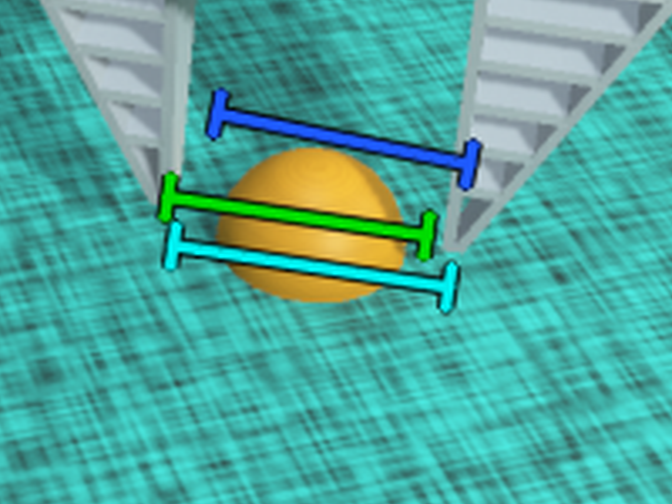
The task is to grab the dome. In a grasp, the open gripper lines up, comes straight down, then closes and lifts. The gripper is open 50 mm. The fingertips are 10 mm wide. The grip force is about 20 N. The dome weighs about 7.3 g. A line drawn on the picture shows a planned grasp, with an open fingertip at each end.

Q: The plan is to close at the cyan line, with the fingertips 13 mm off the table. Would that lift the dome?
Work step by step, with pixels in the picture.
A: Open fingertips: (173, 245) and (448, 287)
Way in: clear.
Between the pads: nothing. They close 7 mm to the side of it.
Answer: No
